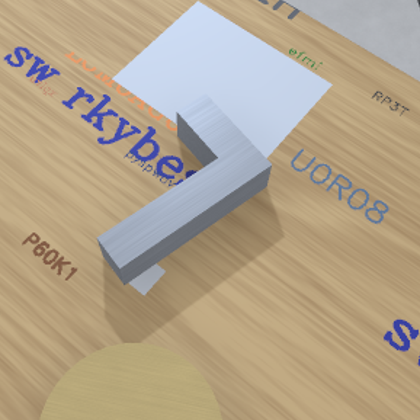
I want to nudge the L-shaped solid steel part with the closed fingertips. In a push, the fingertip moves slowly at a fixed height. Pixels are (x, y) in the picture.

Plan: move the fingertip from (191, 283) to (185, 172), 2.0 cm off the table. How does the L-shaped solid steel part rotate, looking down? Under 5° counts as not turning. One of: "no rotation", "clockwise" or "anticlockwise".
clockwise
